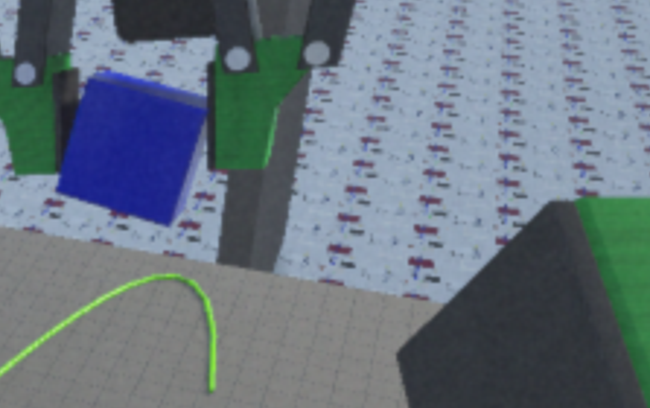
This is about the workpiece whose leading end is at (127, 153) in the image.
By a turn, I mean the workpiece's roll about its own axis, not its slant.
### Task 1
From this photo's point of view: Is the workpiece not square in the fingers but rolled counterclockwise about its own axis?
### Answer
no

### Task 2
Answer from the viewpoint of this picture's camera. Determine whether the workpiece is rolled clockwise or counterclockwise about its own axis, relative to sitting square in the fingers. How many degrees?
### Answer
clockwise, 18°
